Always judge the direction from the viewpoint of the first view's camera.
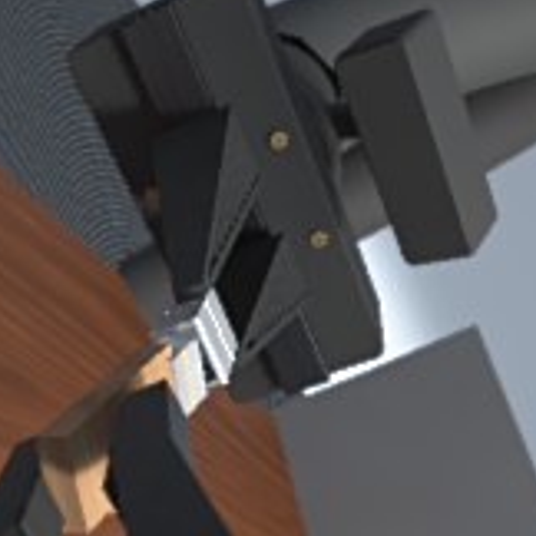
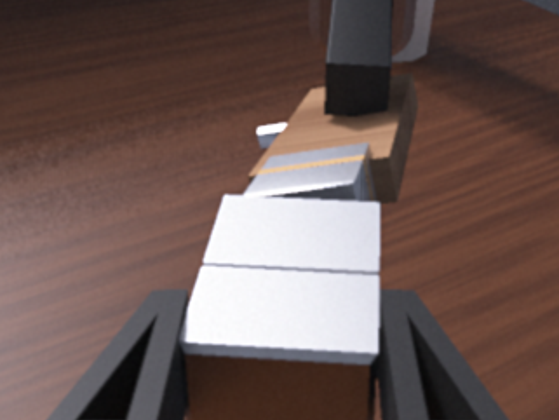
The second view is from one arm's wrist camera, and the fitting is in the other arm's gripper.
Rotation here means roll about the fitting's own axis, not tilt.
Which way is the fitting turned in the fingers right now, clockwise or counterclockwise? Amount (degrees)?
Clockwise, 17°
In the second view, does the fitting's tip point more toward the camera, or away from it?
Toward
